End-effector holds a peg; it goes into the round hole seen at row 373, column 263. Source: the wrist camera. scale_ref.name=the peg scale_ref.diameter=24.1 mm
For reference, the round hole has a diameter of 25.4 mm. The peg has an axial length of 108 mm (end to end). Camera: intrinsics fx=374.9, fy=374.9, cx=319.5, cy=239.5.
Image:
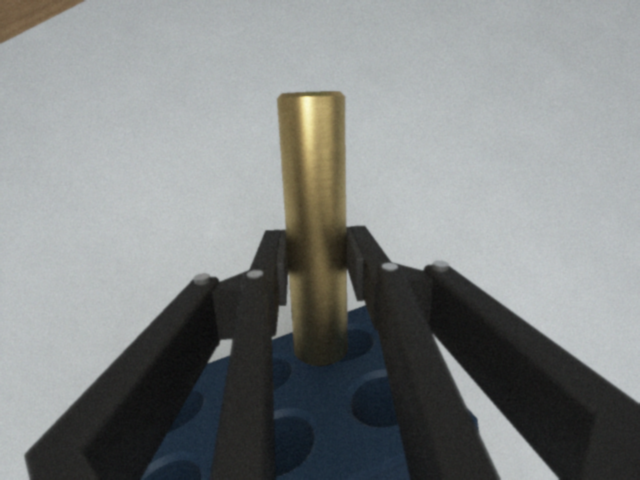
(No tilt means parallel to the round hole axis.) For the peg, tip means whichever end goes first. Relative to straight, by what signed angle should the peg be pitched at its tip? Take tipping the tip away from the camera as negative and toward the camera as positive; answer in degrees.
+4°

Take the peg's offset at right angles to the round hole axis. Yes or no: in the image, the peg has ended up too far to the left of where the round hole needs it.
No

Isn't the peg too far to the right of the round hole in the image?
Yes

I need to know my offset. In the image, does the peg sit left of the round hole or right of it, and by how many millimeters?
Right of it, 27.3 mm

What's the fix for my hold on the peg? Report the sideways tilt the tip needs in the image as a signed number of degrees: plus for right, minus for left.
11°

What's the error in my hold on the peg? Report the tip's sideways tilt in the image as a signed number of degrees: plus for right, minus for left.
-11°

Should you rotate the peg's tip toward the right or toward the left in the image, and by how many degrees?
Toward the right, 11°
